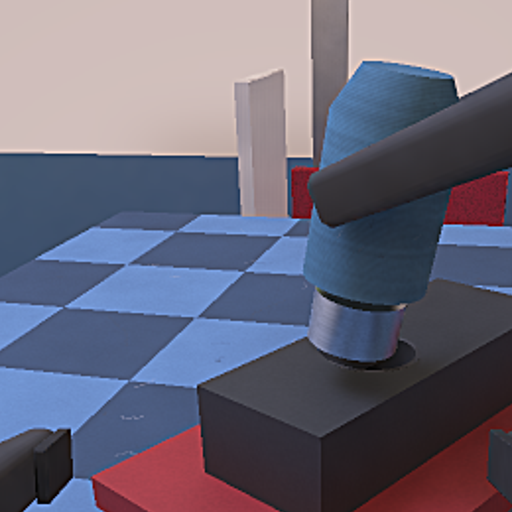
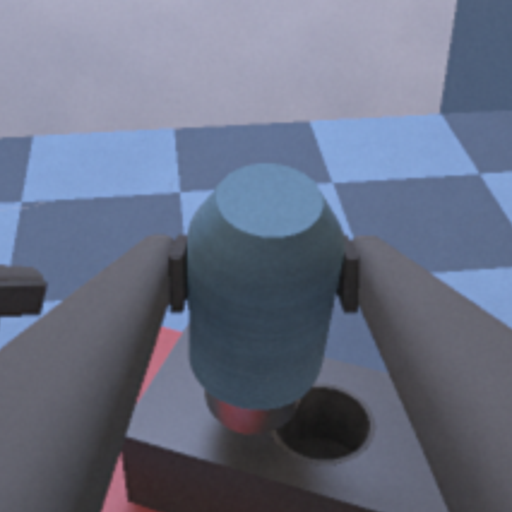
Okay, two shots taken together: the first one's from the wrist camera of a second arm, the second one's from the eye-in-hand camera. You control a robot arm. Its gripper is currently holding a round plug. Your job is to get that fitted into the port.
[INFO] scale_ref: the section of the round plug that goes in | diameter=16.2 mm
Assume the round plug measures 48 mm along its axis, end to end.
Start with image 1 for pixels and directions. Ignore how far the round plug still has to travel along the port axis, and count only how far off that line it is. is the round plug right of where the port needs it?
no
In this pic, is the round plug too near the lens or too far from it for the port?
Too near
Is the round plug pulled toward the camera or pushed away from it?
pulled
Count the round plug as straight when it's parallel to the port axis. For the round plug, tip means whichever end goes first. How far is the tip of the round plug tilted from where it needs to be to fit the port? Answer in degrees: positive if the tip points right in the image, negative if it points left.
-10°
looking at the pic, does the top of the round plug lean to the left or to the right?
right
